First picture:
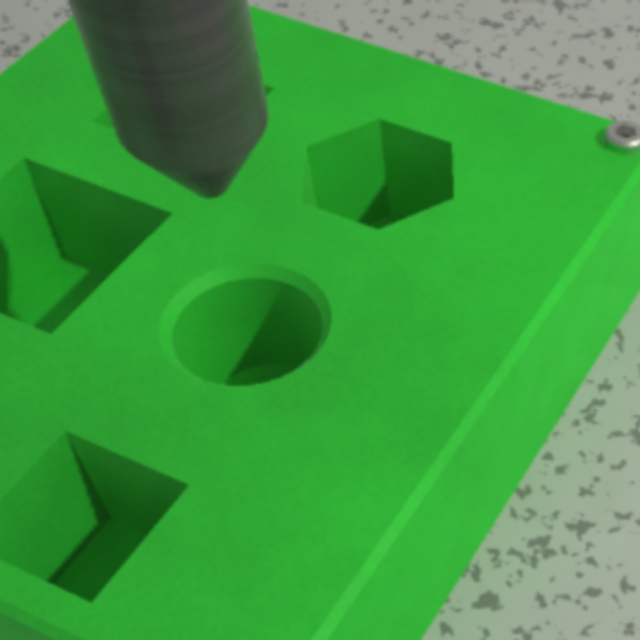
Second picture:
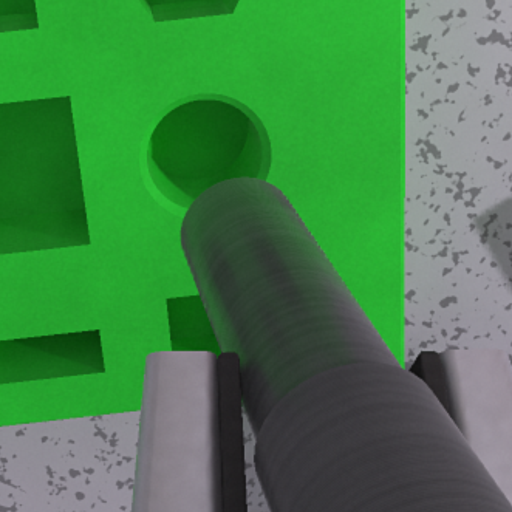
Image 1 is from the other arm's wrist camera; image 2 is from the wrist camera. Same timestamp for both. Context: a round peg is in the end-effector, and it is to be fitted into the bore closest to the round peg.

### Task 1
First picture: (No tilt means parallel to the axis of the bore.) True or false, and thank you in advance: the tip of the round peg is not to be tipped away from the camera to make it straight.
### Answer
True
